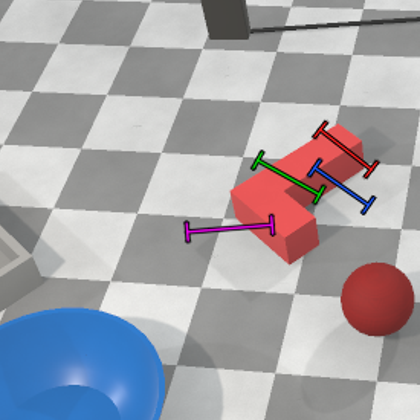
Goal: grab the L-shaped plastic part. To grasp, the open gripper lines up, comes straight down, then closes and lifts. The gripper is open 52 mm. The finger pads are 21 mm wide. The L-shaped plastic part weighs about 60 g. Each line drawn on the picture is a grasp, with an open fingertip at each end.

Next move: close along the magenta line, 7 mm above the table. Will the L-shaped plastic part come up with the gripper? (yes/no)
no
